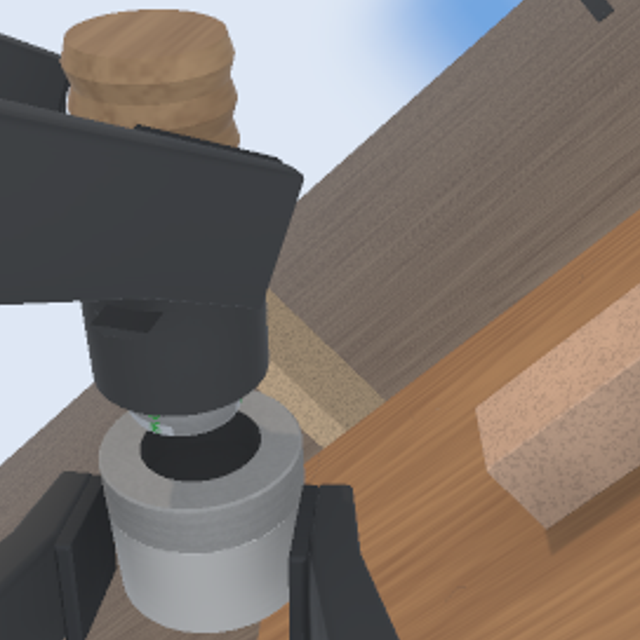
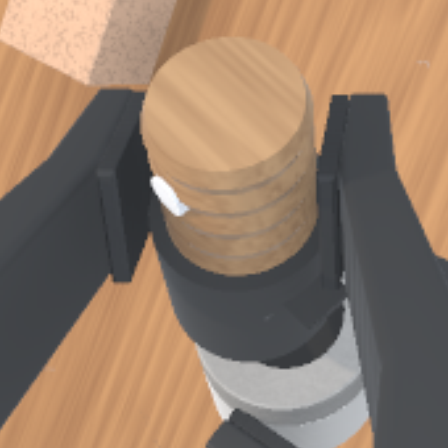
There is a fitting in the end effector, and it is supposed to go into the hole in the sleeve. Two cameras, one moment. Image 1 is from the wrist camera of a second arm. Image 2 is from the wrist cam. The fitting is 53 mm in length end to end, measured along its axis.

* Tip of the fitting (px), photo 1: [186, 402]
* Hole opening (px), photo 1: [200, 441]
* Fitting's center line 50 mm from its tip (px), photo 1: [149, 60]
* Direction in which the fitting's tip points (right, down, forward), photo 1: [0.00, 0.83, 0.56]
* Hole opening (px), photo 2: [287, 312]
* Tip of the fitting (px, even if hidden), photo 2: [258, 299]
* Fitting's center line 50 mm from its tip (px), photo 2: [228, 117]
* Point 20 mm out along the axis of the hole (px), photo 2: [278, 255]
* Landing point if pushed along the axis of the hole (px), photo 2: [260, 311]
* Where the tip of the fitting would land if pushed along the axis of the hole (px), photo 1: [189, 426]
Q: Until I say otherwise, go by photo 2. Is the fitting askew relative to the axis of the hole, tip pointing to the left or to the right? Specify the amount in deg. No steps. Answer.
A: Left, 1°
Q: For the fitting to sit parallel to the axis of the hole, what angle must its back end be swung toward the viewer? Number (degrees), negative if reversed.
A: 1
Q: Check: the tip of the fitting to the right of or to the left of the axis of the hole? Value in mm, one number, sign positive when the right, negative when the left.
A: -4.0
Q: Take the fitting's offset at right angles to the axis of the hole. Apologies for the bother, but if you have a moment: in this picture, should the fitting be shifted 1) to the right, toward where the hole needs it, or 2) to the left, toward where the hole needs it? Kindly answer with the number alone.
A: 1
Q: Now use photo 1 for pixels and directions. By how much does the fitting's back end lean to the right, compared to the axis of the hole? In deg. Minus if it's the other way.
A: 1
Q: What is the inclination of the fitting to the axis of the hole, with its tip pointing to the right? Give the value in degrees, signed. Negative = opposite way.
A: -1
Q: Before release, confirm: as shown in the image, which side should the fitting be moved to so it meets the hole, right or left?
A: Right
